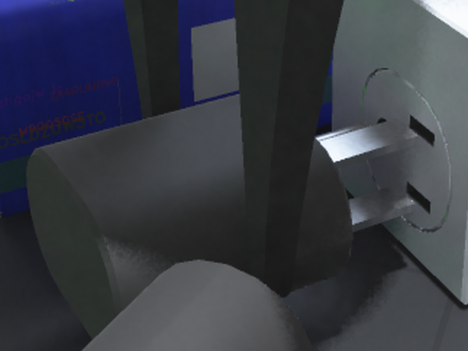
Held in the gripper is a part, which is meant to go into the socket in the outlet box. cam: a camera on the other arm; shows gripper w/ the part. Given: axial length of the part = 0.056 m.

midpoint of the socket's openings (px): (403,150)
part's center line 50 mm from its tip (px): (105,239)
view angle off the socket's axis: 62°
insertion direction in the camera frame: [0.87, -0.22, 0.43]
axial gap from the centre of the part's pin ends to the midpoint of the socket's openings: 1.9 mm
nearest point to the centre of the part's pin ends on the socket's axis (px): (393,153)
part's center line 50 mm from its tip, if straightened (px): (100,232)
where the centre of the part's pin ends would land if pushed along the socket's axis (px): (399,147)
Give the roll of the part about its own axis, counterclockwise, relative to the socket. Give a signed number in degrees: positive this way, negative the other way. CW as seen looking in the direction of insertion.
0
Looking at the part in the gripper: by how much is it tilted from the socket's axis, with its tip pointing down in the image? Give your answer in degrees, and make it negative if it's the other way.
-1
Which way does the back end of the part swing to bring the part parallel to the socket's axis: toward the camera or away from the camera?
away
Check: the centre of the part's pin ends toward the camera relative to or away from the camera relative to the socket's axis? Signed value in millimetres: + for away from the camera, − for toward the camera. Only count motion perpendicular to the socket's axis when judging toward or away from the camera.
+1.0
